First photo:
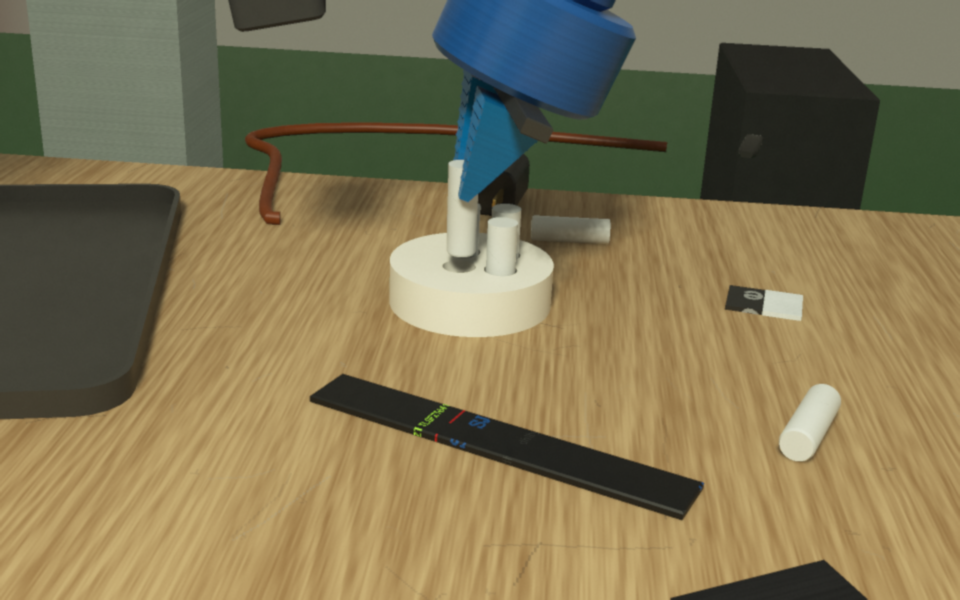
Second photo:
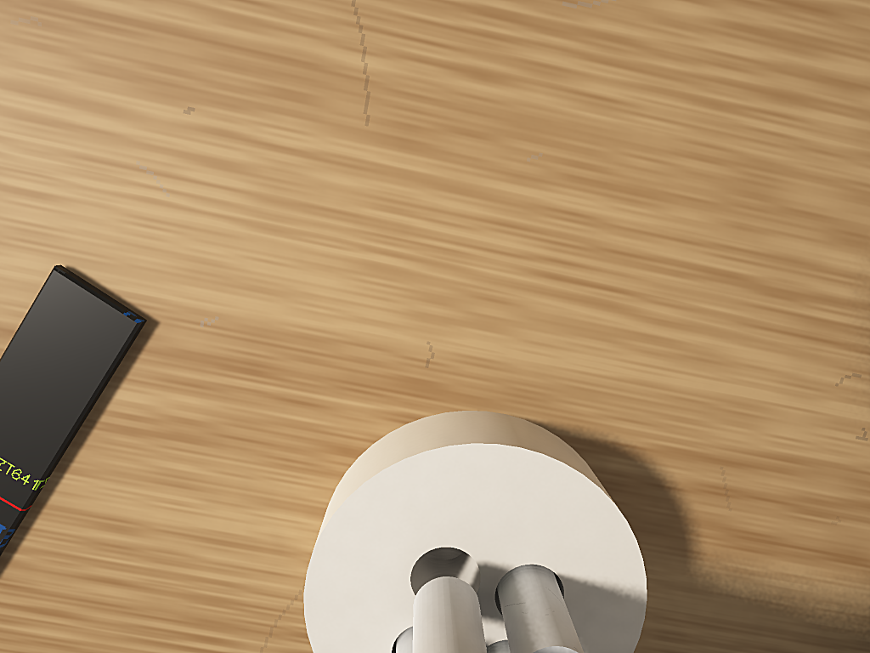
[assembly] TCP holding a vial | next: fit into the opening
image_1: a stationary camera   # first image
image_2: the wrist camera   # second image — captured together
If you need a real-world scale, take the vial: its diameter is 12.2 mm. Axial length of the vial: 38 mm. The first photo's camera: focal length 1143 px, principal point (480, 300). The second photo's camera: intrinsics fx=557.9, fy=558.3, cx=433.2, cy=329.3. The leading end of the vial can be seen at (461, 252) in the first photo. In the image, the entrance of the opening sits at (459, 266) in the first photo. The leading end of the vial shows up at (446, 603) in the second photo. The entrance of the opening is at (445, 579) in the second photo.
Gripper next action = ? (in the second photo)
It's lined up and straight, so slide it straight in.
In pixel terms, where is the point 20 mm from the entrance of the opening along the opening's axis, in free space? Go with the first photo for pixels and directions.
(460, 220)
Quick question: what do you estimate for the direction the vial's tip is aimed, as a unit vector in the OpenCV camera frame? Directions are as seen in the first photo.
[-0.04, 0.92, 0.40]
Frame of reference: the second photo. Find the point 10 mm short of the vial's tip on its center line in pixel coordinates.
(448, 642)
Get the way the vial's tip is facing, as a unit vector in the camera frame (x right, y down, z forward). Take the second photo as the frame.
[-0.02, -0.18, 0.98]
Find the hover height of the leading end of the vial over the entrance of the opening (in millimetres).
6.4 mm
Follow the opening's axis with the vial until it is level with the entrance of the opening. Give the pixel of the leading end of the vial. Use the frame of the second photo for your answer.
(444, 581)
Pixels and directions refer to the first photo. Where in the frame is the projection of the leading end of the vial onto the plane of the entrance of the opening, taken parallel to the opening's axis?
(460, 266)
